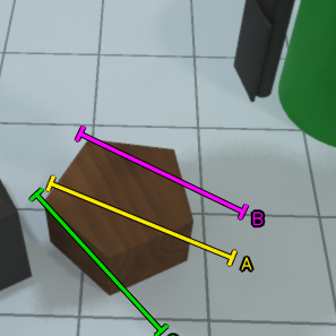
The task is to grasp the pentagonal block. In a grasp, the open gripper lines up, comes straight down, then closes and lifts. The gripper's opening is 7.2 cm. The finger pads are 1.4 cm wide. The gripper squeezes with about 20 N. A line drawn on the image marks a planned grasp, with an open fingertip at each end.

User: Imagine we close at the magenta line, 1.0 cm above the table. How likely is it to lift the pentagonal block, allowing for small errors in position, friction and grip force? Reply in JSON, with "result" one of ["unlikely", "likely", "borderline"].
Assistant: {"result": "unlikely"}
